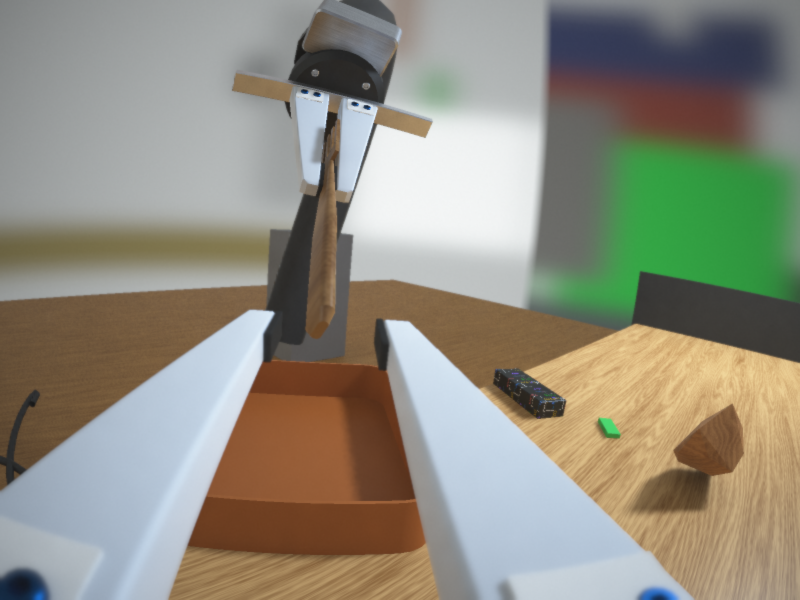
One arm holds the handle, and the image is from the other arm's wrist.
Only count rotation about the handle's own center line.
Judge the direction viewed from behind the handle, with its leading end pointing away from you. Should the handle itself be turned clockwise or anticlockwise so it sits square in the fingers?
Clockwise
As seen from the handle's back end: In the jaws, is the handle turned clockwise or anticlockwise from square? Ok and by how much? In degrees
Anticlockwise, 10°
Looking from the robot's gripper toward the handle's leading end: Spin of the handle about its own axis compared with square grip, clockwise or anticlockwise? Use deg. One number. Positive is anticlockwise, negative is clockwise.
10
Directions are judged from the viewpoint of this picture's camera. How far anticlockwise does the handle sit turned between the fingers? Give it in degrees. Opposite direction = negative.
-10
